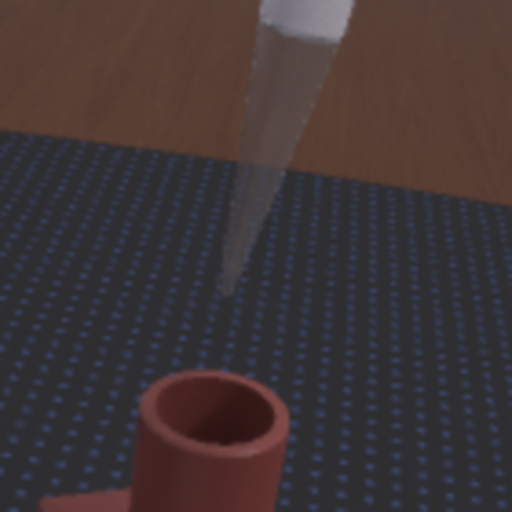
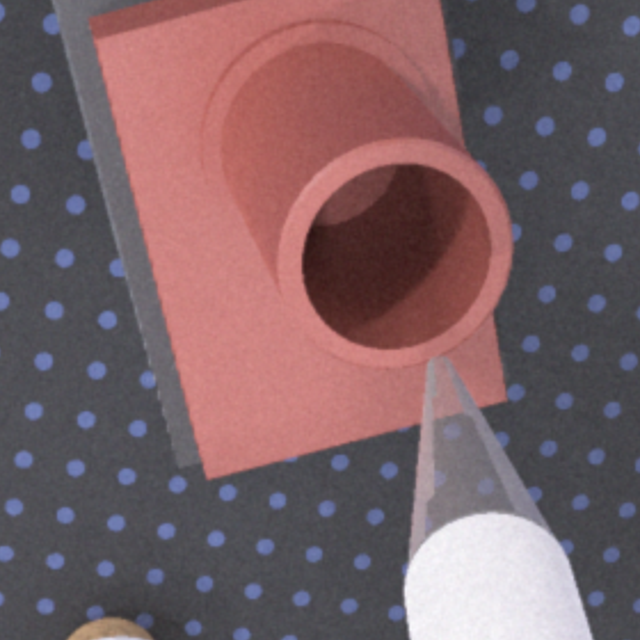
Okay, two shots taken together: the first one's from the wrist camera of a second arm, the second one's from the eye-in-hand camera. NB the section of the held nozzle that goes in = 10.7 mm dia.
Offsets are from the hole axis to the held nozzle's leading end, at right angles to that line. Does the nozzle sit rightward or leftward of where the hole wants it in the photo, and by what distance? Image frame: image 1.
Leftward, 1.0 mm
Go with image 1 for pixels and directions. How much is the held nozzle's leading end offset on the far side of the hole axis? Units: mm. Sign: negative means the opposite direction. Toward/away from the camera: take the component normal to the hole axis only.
4.0
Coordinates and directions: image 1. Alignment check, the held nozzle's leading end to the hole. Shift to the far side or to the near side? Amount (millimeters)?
near side, 4.0 mm
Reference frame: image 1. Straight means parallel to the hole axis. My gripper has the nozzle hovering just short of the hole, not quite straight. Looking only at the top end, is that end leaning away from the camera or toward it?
Away from the camera.
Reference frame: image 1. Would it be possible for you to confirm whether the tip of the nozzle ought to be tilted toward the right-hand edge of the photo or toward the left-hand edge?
It ought to be tilted toward the right-hand edge.
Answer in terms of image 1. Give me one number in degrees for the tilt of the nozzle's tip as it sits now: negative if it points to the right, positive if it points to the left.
+8°
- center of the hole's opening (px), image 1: [215, 409]
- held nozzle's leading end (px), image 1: [224, 292]
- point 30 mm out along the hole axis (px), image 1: [241, 222]
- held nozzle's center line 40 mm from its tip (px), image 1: [301, 23]
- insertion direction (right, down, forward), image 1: [-0.04, 0.83, 0.56]
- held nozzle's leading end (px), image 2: [439, 367]
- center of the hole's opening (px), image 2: [396, 258]
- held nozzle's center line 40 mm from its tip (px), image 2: [488, 587]
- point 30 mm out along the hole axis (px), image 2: [477, 377]
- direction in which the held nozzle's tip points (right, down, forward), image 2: [0.03, -0.48, 0.88]
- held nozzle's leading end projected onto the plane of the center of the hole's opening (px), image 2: [397, 301]
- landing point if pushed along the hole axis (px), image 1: [210, 393]
